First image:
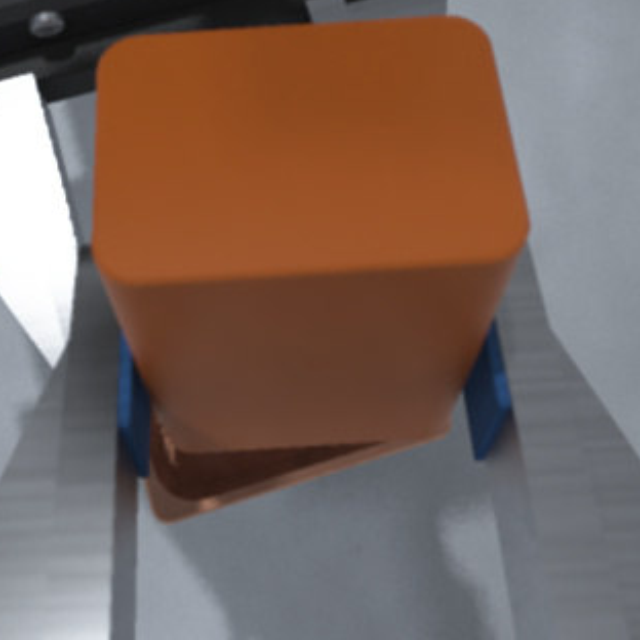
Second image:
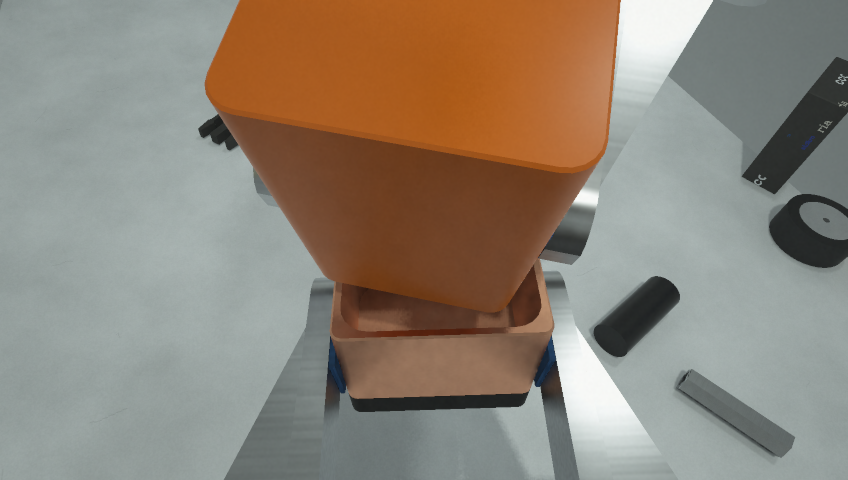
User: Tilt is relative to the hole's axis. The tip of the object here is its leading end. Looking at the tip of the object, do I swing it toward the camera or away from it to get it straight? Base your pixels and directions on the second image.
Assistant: Toward

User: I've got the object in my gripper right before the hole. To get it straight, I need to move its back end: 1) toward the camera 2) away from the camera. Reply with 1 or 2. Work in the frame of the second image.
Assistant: 2

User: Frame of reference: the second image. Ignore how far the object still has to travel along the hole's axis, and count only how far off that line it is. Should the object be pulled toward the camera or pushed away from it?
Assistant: pushed

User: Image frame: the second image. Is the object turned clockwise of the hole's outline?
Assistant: Yes.

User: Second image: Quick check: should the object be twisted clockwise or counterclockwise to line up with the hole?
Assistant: counterclockwise

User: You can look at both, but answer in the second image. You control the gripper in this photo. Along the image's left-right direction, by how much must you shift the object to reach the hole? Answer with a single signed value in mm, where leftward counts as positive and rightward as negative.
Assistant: -2.7 mm
